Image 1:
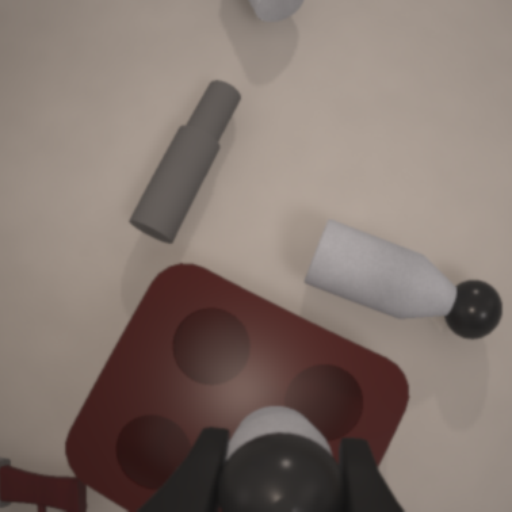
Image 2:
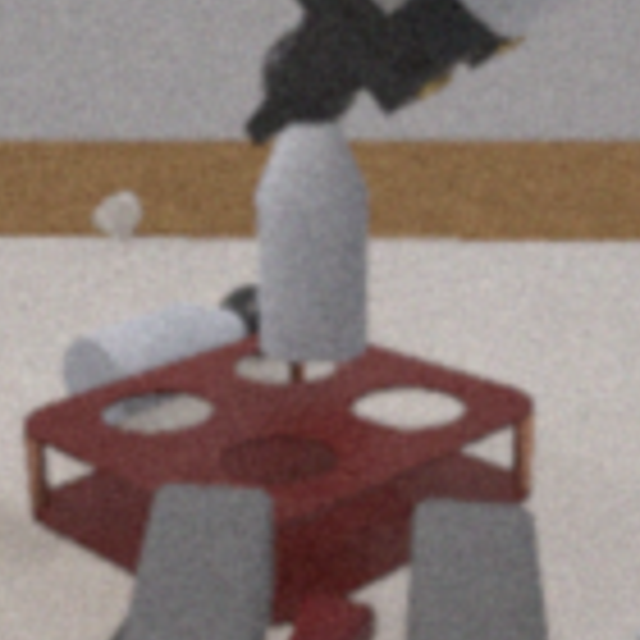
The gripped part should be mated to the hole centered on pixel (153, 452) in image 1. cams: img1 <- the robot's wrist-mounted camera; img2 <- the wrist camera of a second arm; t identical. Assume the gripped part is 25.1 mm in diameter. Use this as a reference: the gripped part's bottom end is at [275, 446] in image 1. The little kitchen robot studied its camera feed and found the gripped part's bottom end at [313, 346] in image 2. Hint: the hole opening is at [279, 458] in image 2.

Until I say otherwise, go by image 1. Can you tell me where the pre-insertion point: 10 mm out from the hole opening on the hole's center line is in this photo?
[146, 456]
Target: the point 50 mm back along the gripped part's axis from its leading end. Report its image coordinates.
[279, 478]
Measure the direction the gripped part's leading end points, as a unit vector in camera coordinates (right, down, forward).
[-0.04, 0.37, 0.93]
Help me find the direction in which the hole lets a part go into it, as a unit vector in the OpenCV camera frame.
[-0.03, 0.38, 0.93]
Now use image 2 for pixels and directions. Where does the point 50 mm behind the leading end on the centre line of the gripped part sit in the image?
[312, 134]
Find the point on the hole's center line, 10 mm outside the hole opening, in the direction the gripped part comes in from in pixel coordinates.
[278, 414]
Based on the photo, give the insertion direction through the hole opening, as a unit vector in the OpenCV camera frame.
[0.02, 0.94, 0.34]
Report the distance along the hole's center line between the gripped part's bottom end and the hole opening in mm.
11 mm
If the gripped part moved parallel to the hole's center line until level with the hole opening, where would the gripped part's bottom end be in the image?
[314, 390]
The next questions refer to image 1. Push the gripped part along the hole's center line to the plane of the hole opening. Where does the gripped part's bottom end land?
[275, 442]
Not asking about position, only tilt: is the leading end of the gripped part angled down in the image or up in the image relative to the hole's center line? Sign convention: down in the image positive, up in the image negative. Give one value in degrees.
-1
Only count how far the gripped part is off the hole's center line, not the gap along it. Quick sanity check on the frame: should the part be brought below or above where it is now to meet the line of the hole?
Below
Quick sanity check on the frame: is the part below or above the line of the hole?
Above
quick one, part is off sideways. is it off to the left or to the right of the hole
to the right
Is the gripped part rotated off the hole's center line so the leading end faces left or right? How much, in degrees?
Left, 1 deg
